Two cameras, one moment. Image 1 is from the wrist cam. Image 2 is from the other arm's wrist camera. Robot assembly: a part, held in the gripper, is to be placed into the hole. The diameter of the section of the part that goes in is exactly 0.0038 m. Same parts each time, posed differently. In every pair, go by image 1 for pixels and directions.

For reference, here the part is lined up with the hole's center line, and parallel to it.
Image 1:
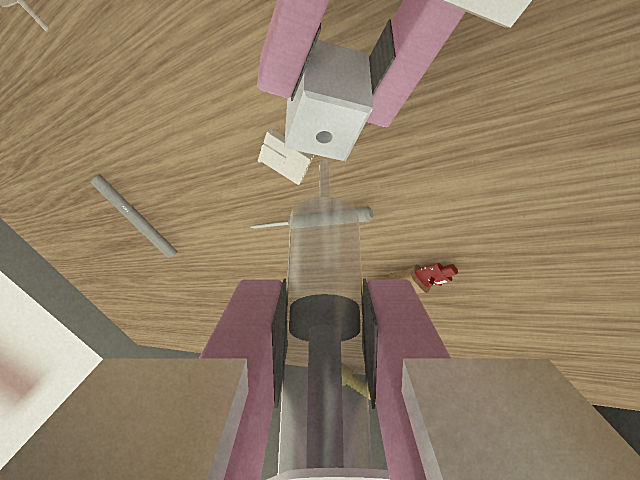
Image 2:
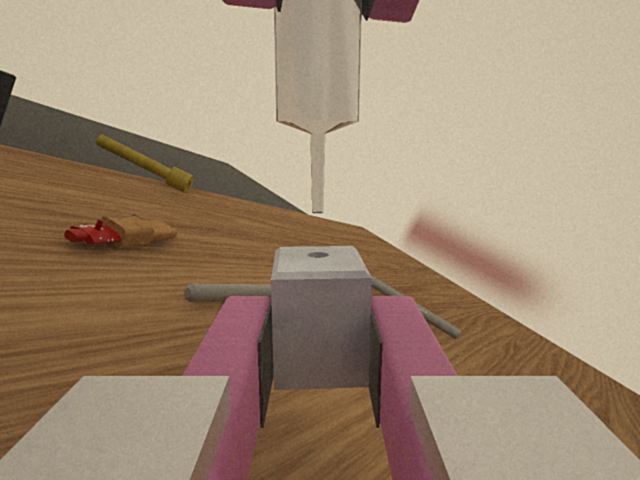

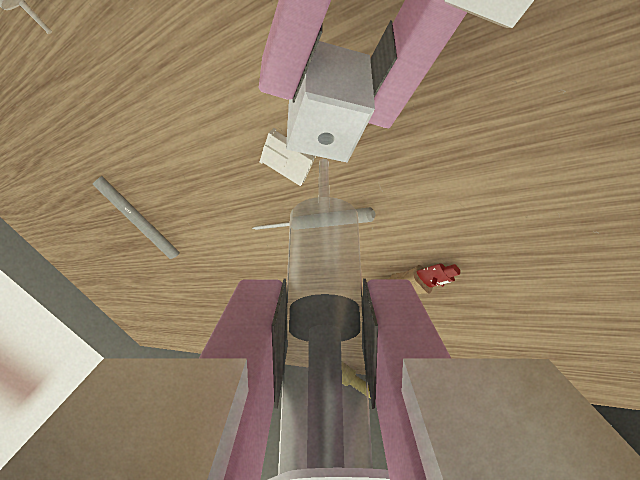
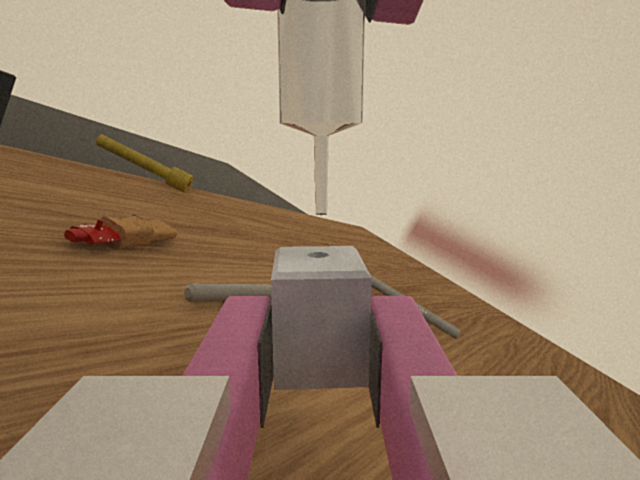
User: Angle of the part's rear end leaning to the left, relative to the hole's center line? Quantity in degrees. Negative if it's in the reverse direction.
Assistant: 0
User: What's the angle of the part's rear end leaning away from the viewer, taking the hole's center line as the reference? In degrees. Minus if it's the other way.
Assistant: 0
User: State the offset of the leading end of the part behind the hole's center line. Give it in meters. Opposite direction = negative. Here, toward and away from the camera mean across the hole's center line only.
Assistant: -0.0003
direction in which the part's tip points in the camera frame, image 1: [0.00, -0.84, 0.54]
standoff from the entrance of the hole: 0.0111 m
